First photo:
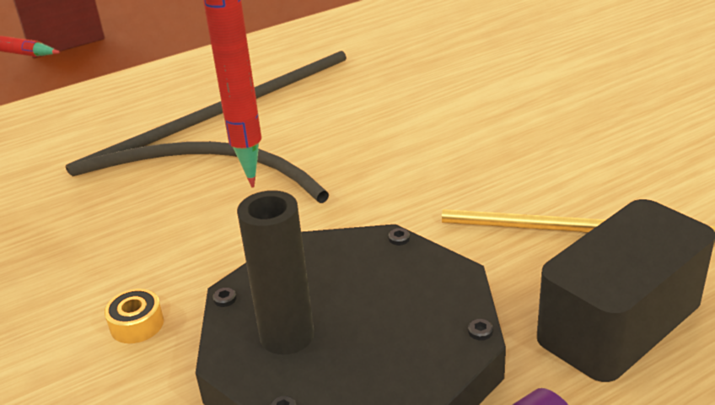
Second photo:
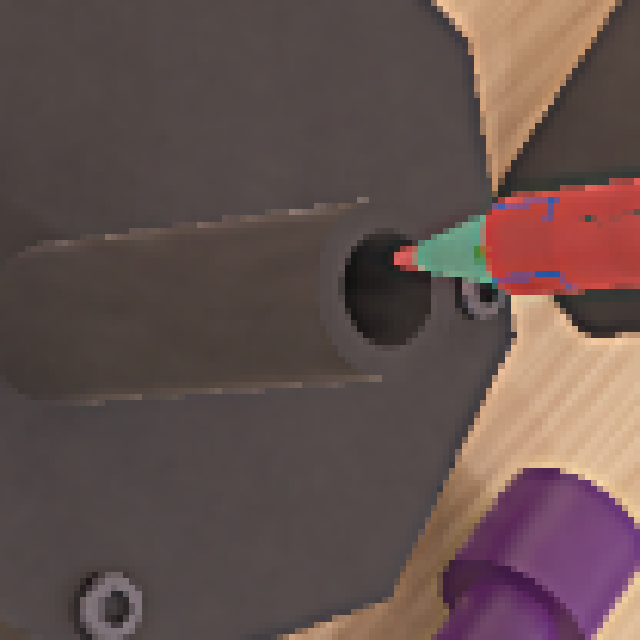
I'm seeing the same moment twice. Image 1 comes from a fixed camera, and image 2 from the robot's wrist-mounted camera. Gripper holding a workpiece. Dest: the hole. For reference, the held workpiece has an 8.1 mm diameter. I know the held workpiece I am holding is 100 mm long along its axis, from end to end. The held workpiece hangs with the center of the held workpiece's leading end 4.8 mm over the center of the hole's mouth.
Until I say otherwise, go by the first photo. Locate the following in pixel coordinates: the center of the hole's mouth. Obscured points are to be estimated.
(267, 207)
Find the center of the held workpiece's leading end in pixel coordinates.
(252, 186)
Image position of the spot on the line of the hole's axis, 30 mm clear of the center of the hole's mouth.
(250, 102)
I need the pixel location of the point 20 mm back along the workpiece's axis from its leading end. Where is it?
(241, 117)
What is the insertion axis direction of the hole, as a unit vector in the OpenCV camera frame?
[0.06, 0.82, 0.57]
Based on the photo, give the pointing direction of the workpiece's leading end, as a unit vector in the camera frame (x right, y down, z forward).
[0.06, 0.82, 0.57]
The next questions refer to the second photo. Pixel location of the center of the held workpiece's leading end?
(396, 259)
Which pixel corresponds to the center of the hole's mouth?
(388, 288)
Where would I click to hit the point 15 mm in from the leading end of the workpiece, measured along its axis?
(530, 244)
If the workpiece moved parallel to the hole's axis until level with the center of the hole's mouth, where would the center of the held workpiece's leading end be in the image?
(355, 264)
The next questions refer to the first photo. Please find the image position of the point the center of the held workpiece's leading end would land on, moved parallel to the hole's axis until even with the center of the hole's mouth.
(255, 202)
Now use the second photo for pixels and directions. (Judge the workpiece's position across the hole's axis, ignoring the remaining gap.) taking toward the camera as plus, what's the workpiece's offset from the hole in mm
+3.3 mm
